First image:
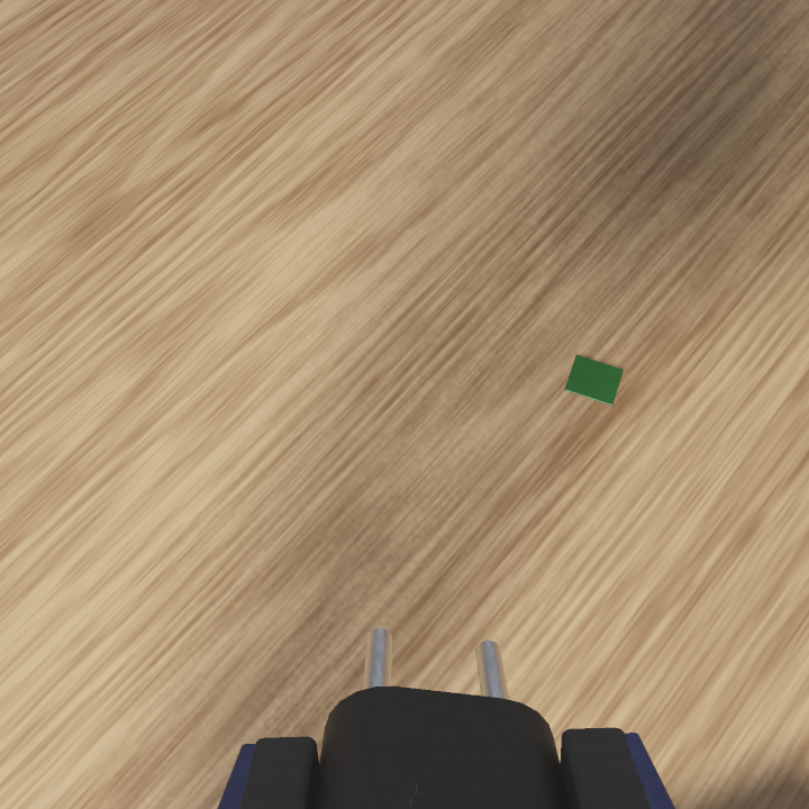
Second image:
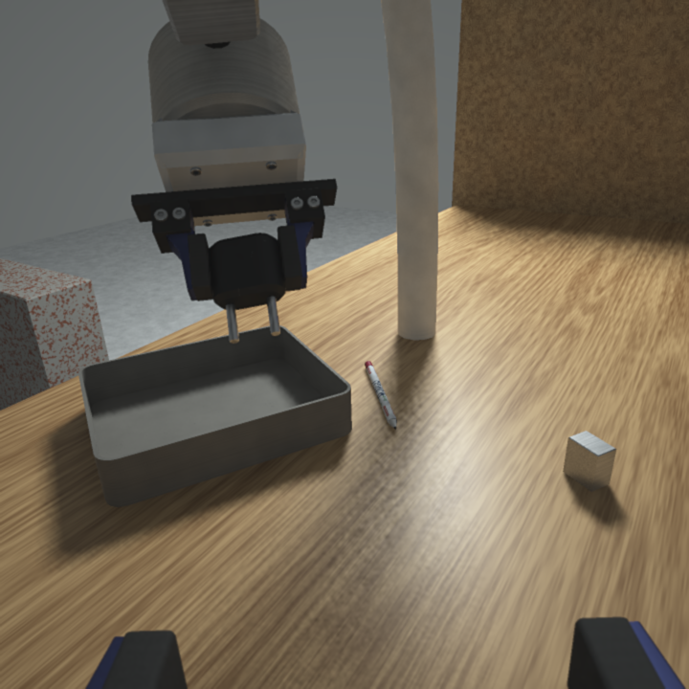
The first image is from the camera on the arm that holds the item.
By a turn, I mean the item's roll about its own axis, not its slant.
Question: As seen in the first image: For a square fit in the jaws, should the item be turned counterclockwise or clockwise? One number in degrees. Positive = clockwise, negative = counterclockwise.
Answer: -11
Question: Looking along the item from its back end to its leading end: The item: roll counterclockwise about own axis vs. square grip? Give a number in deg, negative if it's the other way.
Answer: -11
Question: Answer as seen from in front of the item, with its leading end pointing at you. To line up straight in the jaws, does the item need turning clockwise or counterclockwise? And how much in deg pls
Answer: 11 degrees clockwise
